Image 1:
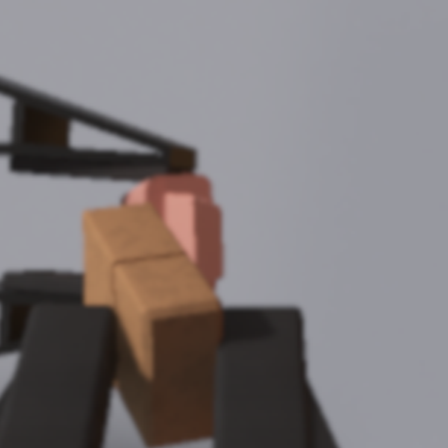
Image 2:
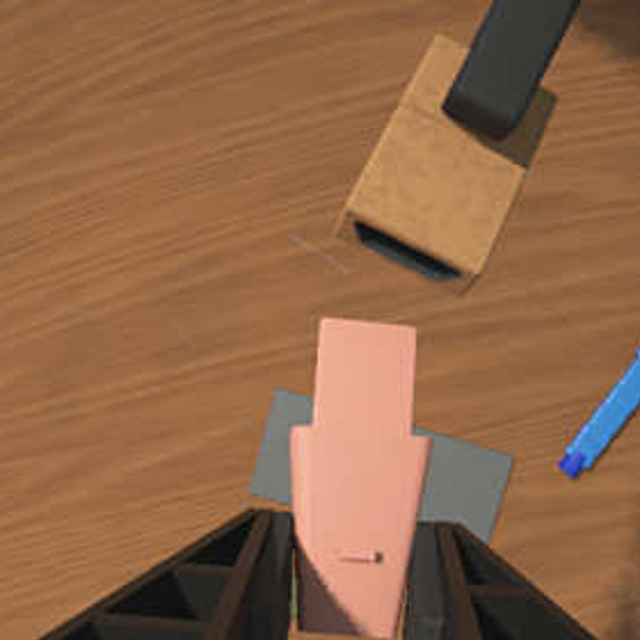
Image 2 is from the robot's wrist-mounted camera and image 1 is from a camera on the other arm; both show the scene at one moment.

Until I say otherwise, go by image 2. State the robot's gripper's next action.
Swing the grasped part's rear end 21° left and 2° closer to the camera, pivoting on its tip. Roll it 3° clockwise, as seen from its rear end. Move the grasped part 1.22 cm closer to the camera. Then slide it straight in.
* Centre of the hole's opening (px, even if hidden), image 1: [118, 268]
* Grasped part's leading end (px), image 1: [208, 242]
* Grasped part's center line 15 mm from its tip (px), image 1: [178, 237]
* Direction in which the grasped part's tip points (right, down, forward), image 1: [0.28, 0.05, -0.96]
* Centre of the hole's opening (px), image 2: [404, 254]
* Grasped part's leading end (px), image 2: [367, 326]
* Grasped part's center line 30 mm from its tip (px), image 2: [349, 582]
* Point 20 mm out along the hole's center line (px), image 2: [326, 417]
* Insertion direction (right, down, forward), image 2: [0.42, -0.90, 0.11]
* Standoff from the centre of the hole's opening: 0.47 cm
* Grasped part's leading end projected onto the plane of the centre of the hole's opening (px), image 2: [383, 293]
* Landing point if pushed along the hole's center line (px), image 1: [220, 258]

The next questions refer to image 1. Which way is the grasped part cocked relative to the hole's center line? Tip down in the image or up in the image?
Up

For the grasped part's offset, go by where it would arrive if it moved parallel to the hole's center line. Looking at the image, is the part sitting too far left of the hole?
No

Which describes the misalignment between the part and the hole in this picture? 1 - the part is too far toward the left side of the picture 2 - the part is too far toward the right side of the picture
2
